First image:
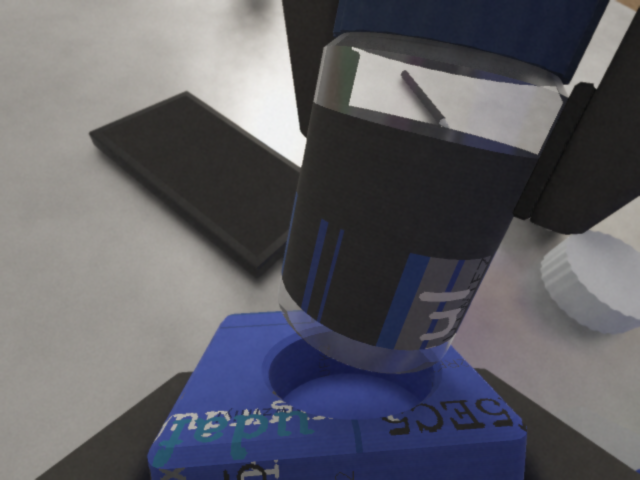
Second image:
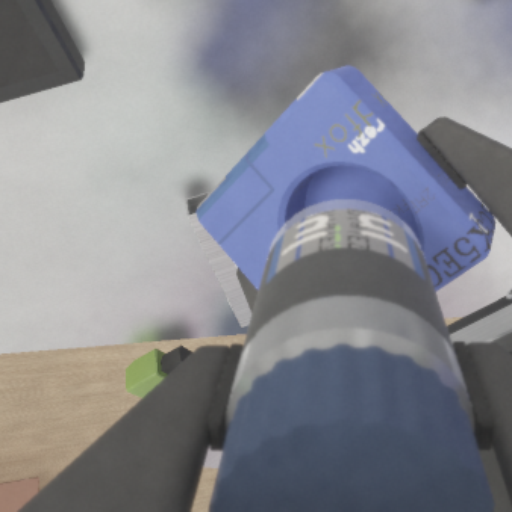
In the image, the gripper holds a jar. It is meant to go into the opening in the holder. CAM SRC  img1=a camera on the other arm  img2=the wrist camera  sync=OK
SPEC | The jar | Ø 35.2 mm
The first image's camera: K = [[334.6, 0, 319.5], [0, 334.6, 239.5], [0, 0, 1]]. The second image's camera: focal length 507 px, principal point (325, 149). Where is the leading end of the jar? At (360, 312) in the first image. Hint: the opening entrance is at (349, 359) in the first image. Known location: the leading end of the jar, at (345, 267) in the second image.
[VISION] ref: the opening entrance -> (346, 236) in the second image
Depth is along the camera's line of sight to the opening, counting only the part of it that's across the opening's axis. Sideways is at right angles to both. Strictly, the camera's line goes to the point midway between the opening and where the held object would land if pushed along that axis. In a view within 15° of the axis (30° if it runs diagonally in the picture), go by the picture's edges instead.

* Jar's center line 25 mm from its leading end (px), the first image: (397, 199)
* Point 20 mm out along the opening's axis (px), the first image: (347, 272)
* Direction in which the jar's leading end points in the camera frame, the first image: [-0.21, 0.88, 0.42]
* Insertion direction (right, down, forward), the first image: [0.04, 0.99, 0.17]
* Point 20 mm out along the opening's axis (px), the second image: (314, 273)
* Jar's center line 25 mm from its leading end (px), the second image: (347, 340)
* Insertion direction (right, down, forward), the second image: [0.38, -0.25, 0.89]
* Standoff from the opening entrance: 12.5 mm
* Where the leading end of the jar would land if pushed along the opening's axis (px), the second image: (362, 244)
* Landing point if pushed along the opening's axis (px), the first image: (361, 368)
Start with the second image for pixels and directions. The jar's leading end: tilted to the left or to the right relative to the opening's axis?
Left
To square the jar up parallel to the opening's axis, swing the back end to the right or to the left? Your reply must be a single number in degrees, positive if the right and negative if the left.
-18
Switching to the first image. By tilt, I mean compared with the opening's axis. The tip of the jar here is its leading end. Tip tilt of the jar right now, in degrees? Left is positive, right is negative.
+15°
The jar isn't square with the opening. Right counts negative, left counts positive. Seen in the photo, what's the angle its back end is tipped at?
-15°
